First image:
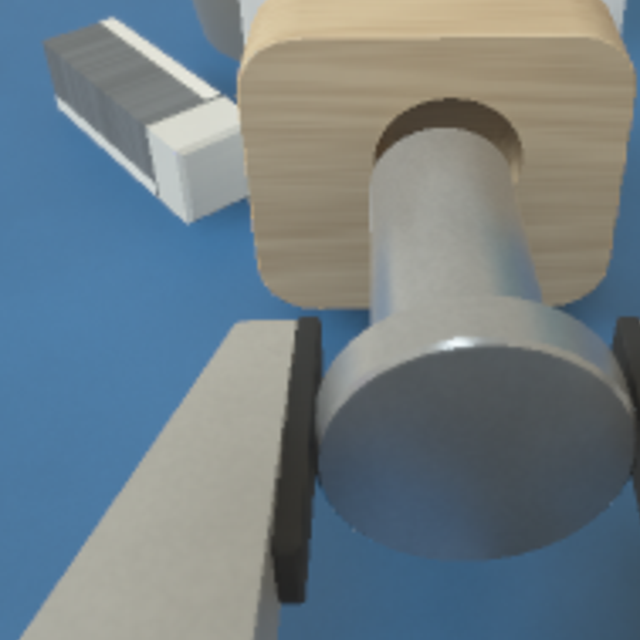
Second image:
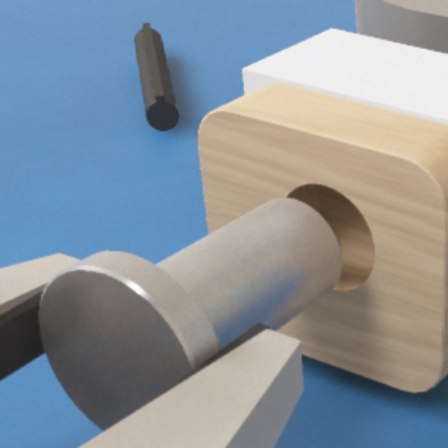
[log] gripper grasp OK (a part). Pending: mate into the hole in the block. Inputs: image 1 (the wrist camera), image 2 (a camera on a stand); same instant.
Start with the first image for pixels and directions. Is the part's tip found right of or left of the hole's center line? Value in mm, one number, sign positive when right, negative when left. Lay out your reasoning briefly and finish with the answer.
Leading end at (440, 185), hole at (448, 161)
Gap along the axis ≈ 6.5 mm
Pushed straight in, it lands at (438, 158)
Its miss has a component of 9.8 px left
Scale that way ≈ 7.09 px/mm
Offset = 9.8 / 7.09 = 1.4 mm
Answer: -1.4

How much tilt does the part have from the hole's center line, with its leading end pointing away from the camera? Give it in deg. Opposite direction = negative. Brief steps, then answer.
Leading end at (440, 185)
30 mm back along its center line: (460, 335)
If it were straight, that would be at (452, 345)
The difference has a component of 9.3 px towards the camera
At about 6.48 px/mm, that's 9.3 / 6.48 = 1.4 mm
Its rear end leans asin(1.4 / 30) = 3° that way, so its leading end points away from the camera
Answer: 3

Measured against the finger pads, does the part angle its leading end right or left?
Left

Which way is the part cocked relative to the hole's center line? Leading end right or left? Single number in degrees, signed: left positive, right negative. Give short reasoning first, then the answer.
Leading end at (440, 185)
30 mm back along its center line: (460, 335)
If it were straight, that would be at (452, 345)
The difference has a component of 8.7 px right
At about 9.14 px/mm, that's 8.7 / 9.14 = 1.0 mm
Its rear end leans asin(1.0 / 30) = 2° that way, so its leading end points left
Answer: 2

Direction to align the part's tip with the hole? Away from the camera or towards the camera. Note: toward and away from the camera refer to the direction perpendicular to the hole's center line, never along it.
Away

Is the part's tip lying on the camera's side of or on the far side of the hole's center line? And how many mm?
Camera's side, 0.7 mm
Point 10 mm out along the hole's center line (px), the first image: (452, 204)
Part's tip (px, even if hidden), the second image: (299, 247)
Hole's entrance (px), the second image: (326, 238)
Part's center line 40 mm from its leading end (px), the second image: (151, 341)
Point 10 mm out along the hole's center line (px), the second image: (294, 260)
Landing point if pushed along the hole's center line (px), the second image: (320, 233)
